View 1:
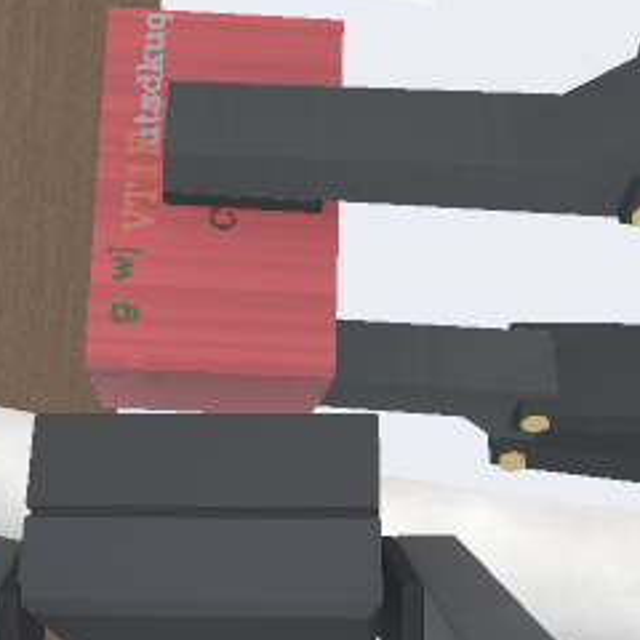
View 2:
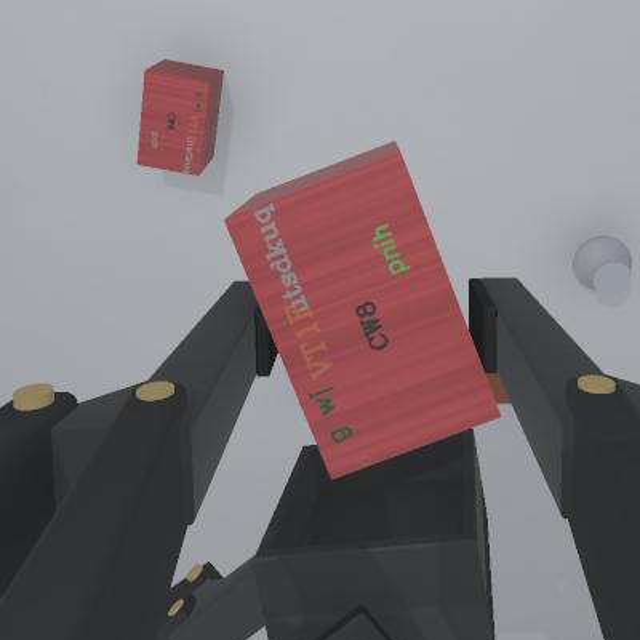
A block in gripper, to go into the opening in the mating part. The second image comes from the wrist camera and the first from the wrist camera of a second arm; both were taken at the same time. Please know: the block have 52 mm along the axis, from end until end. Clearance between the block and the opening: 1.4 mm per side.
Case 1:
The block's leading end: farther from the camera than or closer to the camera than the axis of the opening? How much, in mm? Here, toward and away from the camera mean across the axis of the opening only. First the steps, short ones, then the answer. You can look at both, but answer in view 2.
View 2: tip at [411, 408], opening at [376, 485]
View 1: tip at [208, 394], opening at [220, 466]
Let g be the gap along the axis, d the offset away from view 2's camera, and s the offset to the right in view 2
s ≈ 10.0 mm
In view 2 it looks 12.8 mm out along the axis: 0.87 g + 0.49 d - 0.02 s = 12.8
In view 1 it looks -2.2 mm across the axis (right is positive): -1.0 d - 0.08 s = -2.2
Solving: g = 14.2 mm, d = 1.4 mm
Answer: Farther, 1.4 mm
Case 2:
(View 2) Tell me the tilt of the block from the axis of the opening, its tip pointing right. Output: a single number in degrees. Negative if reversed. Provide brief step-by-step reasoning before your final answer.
Tip at [411, 408]
50 mm back along its center line: [323, 186]
If it were straight, that would be at [371, 173]
The difference has a component of 49.5 px left
At about 4.99 px/mm, that's 49.5 / 4.99 = 9.9 mm
Its back end leans asin(9.9 / 50) = 11° that way, so its tip points right
Answer: 11
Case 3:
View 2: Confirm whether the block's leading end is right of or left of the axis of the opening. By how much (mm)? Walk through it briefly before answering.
Tip at [411, 408], opening at [376, 485]
Gap along the axis ≈ 14.2 mm
Pushed straight in, it lands at [422, 472]
Its miss has a component of 48.0 px right
Scale that way ≈ 4.79 px/mm
Offset = 48.0 / 4.79 = 10.0 mm
Answer: Right, 10.0 mm
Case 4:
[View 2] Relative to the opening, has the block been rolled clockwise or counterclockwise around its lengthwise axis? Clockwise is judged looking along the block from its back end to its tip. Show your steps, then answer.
Across its tip, its midline runs from [336, 436] to [487, 380]
Matched to the opening, that would run from [337, 431] to [488, 385]
So it's rolled about 7° counterclockwise
Answer: Counterclockwise
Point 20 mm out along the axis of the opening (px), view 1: [225, 331]
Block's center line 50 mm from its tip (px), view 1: [222, 80]
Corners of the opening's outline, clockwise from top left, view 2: [310, 449], [462, 433], [463, 533], [268, 549]
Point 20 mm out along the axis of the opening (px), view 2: [359, 394]
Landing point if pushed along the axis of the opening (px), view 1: [204, 486]
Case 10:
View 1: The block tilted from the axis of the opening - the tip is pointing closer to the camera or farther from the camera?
Farther
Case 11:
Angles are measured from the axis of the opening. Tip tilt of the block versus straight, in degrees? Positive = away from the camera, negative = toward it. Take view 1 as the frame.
+11°
